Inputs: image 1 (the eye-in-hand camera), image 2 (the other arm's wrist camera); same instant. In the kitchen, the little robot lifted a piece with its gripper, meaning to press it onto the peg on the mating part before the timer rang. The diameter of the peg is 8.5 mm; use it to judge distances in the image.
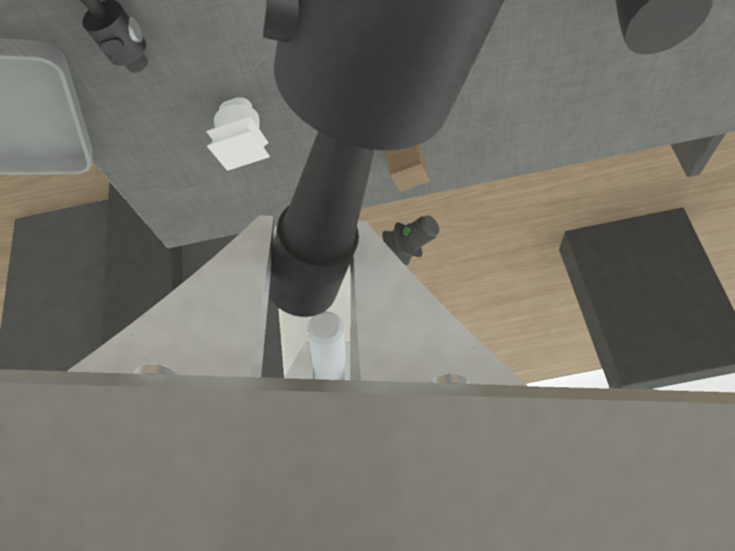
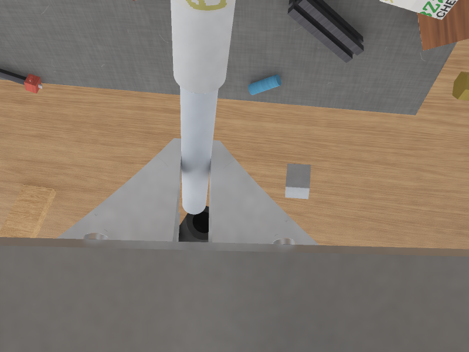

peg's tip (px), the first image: (325, 326)
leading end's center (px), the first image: (302, 285)
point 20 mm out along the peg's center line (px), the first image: (321, 287)
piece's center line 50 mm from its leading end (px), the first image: (358, 102)
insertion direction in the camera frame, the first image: [-0.02, 0.47, 0.88]
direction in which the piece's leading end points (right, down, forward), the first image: [-0.24, 0.51, 0.82]
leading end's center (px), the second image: (203, 222)
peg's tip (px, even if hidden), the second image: (194, 204)
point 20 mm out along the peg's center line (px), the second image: (193, 225)
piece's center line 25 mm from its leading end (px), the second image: (189, 239)
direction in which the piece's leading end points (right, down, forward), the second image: [0.33, -0.42, -0.85]
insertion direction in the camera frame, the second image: [0.11, -0.50, -0.86]
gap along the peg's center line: 18.4 mm
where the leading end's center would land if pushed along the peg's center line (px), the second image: (205, 202)
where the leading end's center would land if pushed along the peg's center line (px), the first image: (307, 321)
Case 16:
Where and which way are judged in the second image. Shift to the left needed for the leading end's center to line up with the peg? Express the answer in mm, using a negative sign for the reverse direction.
4.1
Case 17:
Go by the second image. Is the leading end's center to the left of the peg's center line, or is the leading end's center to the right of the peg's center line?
right
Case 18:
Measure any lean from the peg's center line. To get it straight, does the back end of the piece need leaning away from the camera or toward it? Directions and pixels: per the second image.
Toward the camera
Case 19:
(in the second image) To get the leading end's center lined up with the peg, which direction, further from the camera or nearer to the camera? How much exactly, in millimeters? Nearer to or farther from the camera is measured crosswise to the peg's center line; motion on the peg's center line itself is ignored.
nearer, 1.2 mm
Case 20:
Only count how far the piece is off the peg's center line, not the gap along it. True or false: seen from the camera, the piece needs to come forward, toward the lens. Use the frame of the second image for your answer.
True
